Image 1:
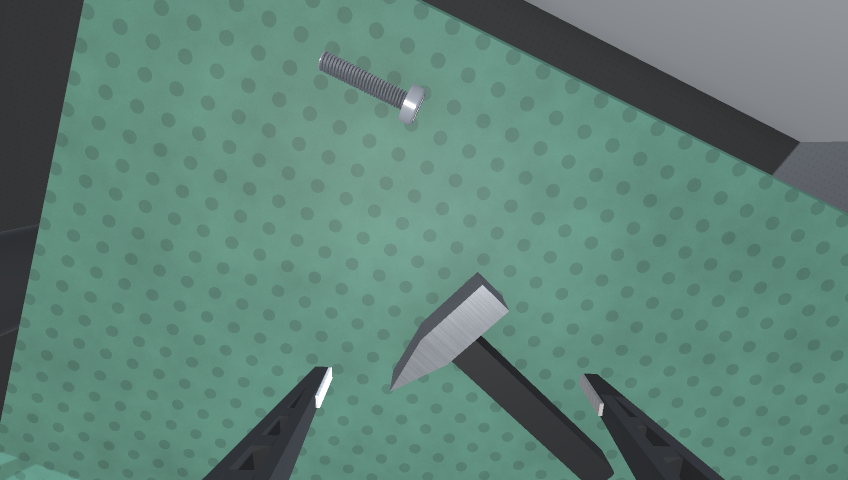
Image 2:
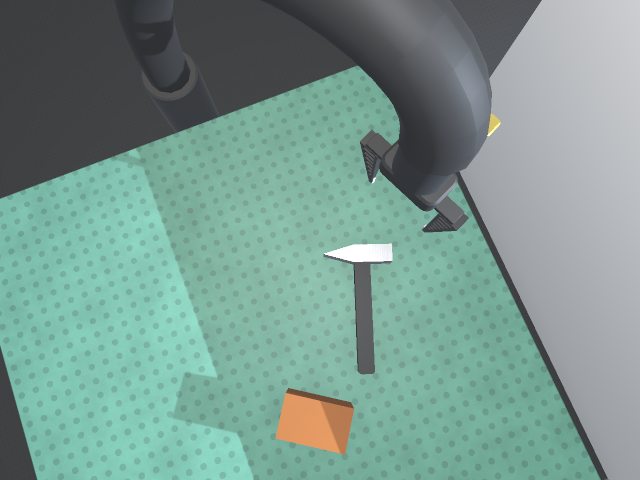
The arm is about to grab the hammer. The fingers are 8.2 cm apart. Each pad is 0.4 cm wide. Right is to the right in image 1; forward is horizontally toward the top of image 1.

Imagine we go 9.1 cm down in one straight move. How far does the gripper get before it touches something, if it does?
All the way
